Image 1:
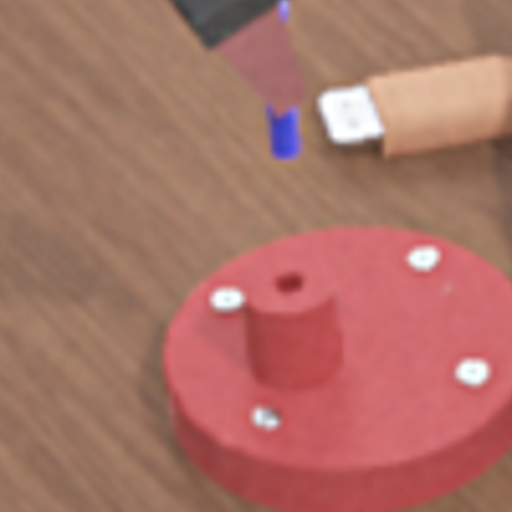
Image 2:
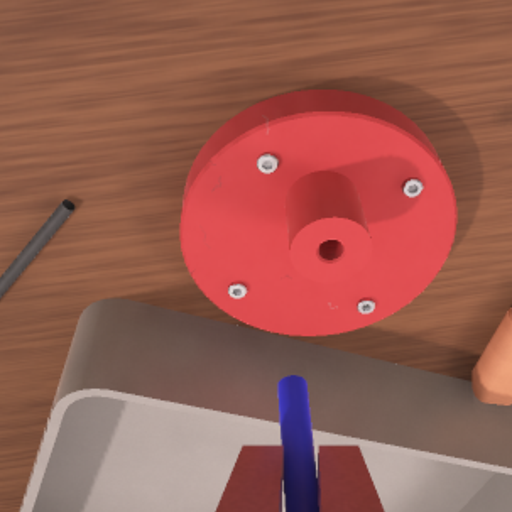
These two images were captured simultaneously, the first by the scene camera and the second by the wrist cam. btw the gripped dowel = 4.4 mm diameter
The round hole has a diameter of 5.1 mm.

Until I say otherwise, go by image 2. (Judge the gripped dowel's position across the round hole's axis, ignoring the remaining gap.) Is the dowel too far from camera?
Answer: No
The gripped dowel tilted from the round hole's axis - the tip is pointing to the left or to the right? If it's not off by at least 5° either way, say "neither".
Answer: neither
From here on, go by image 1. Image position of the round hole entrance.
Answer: x=287, y=281
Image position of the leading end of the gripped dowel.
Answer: x=285, y=150
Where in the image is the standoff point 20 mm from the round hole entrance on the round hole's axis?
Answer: x=278, y=186
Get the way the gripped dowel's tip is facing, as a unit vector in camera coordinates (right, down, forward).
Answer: [0.02, 0.79, 0.61]
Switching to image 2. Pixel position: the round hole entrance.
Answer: x=331, y=251
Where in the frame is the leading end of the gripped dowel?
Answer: x=292, y=385
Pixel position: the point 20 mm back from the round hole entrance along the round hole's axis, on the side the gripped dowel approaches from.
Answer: x=344, y=323
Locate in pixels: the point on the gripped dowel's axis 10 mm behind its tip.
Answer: x=297, y=442
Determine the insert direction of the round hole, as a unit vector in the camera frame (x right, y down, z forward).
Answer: [-0.09, -0.58, 0.81]
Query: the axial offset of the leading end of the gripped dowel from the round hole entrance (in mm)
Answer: 34.7
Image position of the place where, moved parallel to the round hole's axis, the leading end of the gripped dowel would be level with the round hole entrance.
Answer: x=280, y=244
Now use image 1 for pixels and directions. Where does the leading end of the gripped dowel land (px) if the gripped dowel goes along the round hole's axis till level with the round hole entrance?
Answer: x=302, y=319
